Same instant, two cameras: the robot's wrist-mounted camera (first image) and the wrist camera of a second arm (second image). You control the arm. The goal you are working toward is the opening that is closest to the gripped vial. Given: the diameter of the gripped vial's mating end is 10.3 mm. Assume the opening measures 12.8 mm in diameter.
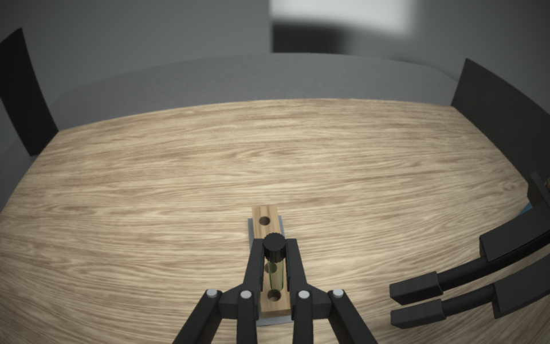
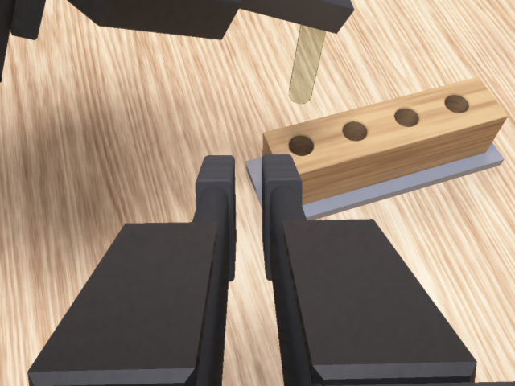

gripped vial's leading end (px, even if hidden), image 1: (277, 286)
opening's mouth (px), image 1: (274, 295)
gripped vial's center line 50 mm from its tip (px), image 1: (275, 254)
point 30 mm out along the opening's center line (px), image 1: (274, 285)
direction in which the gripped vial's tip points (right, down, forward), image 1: [0.03, 0.78, 0.62]
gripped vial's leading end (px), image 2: (299, 96)
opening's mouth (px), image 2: (301, 144)
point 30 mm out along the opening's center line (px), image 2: (306, 105)
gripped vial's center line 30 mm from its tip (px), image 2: (310, 42)
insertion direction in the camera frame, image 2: [-0.01, 0.52, 0.85]
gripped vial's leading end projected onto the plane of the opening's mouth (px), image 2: (293, 149)
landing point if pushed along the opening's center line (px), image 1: (276, 299)

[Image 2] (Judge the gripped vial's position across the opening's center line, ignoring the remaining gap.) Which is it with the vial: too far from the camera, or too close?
Too close to the camera, 3.5 mm.

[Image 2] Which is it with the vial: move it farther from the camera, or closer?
Move it farther from the camera, 3.5 mm.

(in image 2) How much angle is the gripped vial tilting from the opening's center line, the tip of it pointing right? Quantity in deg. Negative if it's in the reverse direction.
-4

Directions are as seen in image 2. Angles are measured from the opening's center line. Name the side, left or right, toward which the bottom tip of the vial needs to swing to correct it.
right

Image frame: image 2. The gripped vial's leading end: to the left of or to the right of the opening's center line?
left

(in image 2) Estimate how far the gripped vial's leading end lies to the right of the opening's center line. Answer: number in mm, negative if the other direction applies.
-3.4

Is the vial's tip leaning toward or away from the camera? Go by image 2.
It's leaning toward the camera.

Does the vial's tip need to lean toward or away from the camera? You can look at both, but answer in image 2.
It needs to lean away from the camera.
